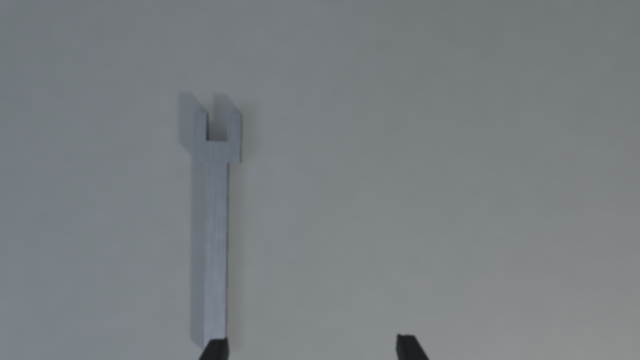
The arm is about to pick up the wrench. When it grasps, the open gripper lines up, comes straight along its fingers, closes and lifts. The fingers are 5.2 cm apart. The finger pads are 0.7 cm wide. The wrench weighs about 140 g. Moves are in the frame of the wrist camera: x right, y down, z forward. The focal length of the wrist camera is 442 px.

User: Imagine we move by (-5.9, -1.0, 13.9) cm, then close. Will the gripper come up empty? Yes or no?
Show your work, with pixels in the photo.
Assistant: Open fingertips: (180, 245) and (264, 244)
Their height above the table: 0.6 cm
Way in: clear.
The fingers overlap it by 0.2 cm from their tips.
Width at the pads: 1.2 cm
Once gripped, the pads press on it head-on.
Weight: about 140 g
Center of mass: (217, 227)
The pads can hold that.
Answer: No
